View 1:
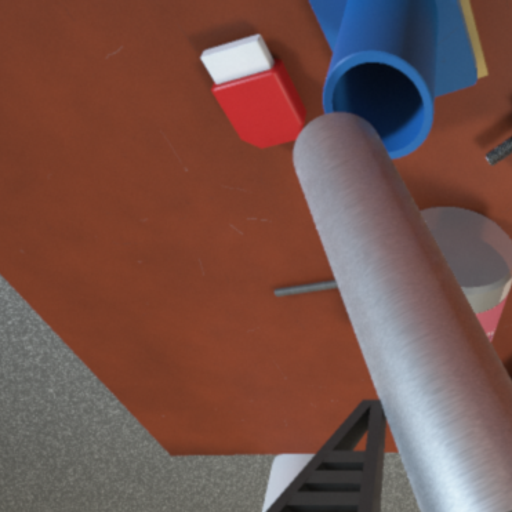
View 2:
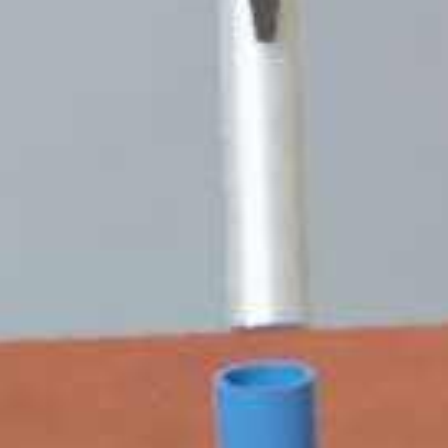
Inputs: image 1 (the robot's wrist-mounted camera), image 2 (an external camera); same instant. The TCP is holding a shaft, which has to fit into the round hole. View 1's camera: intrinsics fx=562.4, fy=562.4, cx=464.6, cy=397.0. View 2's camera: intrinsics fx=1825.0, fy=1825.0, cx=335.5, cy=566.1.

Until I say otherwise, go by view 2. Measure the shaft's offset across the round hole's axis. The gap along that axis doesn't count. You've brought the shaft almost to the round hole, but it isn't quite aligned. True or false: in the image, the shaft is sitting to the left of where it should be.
False

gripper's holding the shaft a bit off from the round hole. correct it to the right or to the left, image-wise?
to the left

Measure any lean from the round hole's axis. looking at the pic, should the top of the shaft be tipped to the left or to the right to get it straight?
left

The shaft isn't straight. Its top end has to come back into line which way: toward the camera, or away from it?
toward

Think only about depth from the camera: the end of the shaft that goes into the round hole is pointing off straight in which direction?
Toward the camera

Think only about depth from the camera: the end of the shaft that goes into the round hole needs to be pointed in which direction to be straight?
Away from the camera

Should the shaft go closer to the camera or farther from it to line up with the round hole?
Farther

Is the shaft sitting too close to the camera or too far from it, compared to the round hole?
Too close

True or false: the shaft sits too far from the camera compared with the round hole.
False
